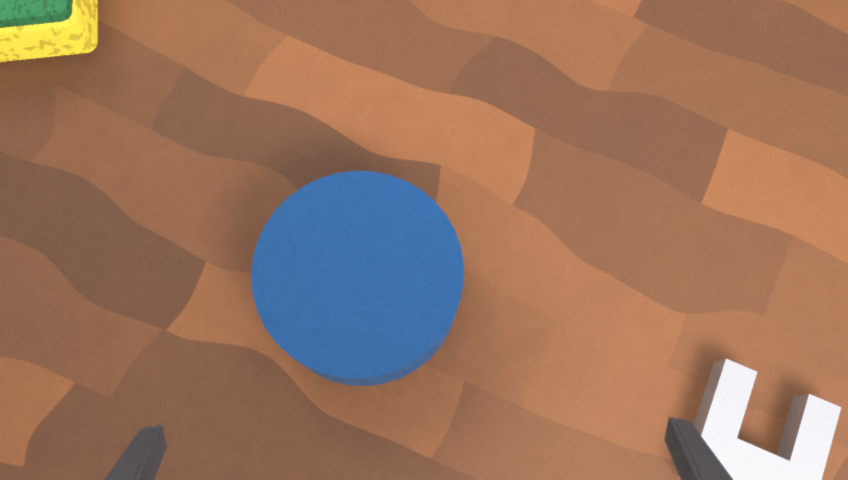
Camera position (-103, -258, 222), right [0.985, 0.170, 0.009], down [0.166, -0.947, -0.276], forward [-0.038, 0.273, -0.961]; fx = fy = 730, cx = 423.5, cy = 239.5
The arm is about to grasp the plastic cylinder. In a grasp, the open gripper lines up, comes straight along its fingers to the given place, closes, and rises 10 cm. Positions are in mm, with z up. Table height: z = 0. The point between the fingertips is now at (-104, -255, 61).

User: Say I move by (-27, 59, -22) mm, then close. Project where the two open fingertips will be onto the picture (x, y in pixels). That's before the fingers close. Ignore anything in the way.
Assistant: (150, 191) and (554, 187)

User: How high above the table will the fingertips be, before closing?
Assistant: 39 mm

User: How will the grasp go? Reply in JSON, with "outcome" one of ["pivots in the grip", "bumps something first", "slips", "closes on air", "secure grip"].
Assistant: {"outcome": "closes on air"}
